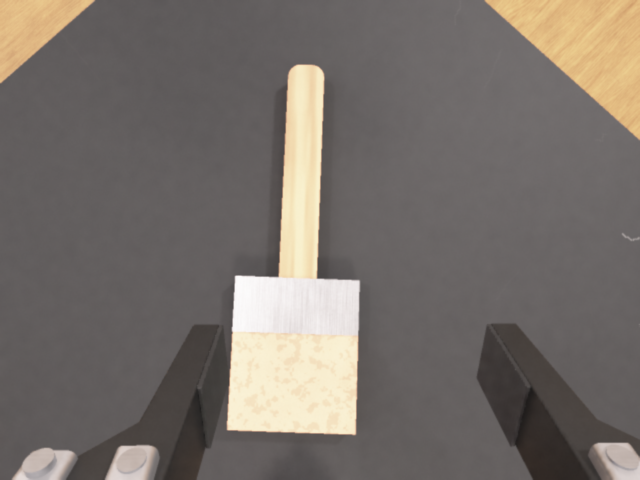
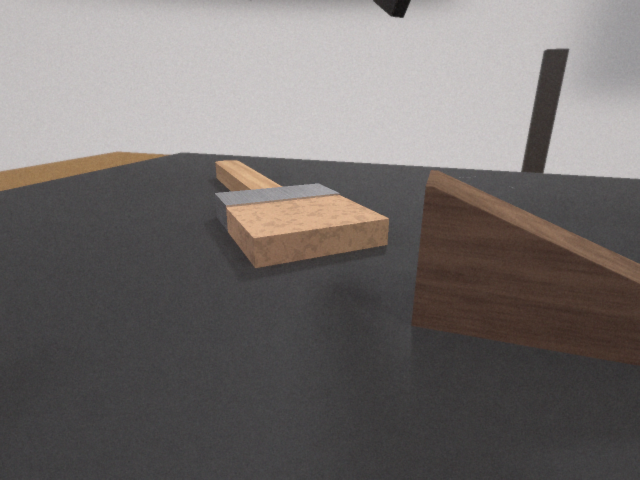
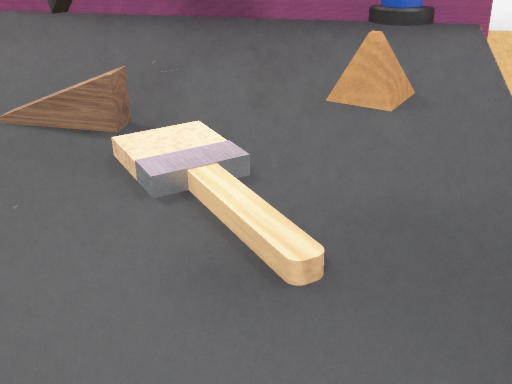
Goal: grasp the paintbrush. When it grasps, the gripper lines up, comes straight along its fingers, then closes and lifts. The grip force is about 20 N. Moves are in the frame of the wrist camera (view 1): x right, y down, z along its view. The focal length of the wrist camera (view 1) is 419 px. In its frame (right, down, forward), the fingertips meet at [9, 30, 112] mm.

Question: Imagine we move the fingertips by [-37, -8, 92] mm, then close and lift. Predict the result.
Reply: A finger hits the paintbrush on the way in.
